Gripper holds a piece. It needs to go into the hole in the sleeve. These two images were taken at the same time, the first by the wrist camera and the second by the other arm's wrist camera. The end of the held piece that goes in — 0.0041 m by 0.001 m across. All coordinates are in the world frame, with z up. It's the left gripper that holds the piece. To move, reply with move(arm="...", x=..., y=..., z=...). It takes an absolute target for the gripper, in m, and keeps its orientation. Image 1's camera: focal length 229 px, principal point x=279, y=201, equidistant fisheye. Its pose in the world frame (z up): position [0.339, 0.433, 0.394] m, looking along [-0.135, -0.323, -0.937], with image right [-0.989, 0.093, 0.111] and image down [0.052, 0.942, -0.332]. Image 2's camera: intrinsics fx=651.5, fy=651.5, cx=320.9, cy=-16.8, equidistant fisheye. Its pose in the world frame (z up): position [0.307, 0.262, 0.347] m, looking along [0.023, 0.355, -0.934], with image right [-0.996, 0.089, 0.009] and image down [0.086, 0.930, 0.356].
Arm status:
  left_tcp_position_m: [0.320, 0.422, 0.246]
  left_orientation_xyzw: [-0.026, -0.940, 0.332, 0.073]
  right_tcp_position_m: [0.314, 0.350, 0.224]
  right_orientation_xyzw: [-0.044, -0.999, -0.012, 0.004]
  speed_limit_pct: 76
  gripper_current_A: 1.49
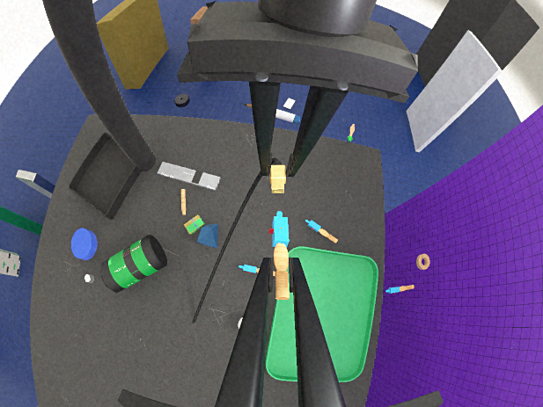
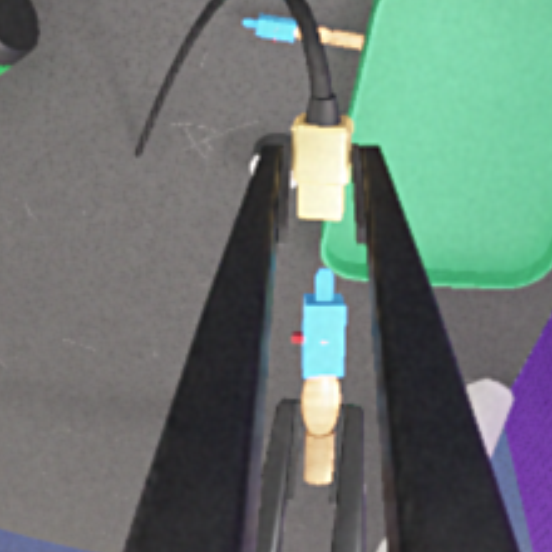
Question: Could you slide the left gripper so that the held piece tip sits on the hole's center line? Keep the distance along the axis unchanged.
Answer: move(arm="left", x=0.321, y=0.422, z=0.247)

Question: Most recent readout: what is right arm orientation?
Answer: [-0.044, -0.999, -0.012, 0.004]

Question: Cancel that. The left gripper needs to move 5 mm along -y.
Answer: move(arm="left", x=0.320, y=0.417, z=0.246)
